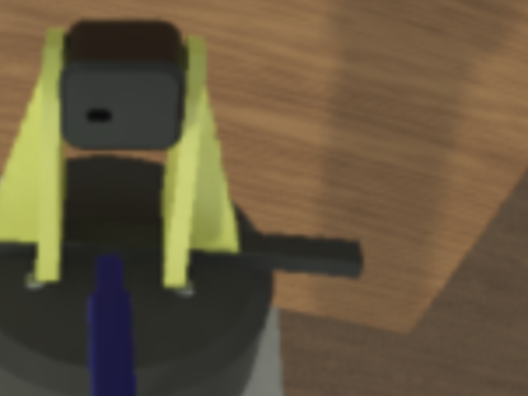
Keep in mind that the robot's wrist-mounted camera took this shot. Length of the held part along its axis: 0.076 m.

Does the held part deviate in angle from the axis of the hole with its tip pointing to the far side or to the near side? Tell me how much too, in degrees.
0°
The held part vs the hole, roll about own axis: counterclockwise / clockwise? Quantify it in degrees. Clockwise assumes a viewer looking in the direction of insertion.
Unclear from this view: probably between 27° clockwise and 15° counterclockwise. A closer look or another angle would help.
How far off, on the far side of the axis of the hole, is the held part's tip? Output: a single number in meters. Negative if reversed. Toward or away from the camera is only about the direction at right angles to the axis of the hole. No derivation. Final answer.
0.0049
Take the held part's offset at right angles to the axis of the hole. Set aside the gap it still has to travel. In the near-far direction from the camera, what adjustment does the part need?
Move it nearer the camera.
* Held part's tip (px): x=108, y=260
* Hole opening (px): x=99, y=116
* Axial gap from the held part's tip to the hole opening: 0.0399 m
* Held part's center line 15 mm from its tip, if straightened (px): x=105, y=320
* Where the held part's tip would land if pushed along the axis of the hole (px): x=114, y=139
